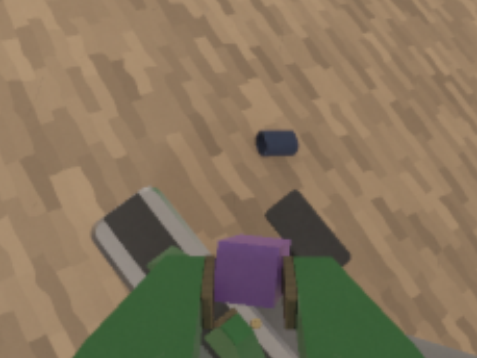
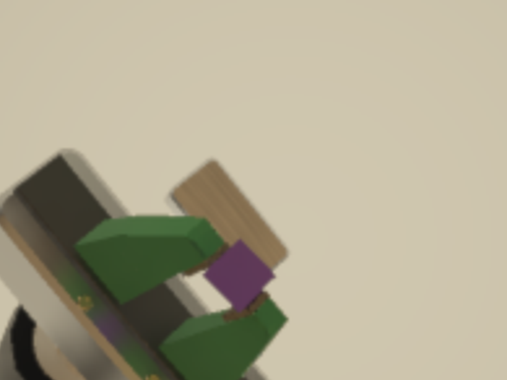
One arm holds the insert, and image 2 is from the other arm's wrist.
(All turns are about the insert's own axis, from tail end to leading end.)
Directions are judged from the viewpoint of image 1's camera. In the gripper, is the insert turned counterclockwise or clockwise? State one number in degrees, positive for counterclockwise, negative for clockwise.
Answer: -5
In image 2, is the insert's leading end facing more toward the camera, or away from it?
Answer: toward
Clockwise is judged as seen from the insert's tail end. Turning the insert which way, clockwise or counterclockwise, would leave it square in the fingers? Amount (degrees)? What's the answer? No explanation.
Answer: counterclockwise, 5 degrees
